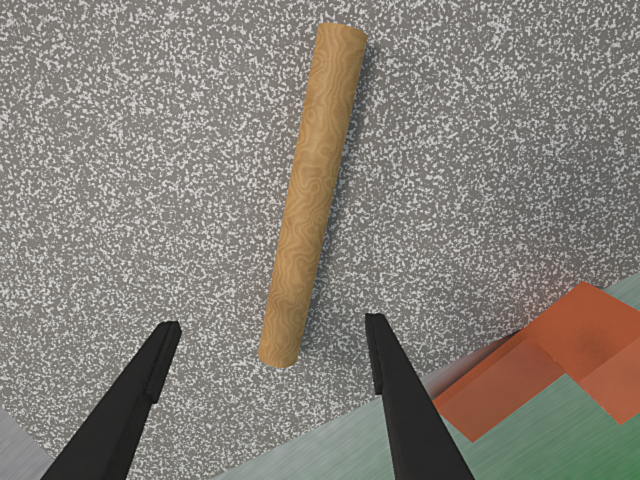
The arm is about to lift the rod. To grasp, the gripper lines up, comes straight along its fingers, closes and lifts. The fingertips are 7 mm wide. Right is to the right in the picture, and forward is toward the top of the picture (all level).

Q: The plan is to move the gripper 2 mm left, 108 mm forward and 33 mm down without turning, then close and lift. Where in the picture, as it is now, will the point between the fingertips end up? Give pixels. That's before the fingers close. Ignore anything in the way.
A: (268, 44)

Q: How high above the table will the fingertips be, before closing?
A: 65 mm

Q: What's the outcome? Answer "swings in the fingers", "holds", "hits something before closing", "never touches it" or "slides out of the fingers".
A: never touches it
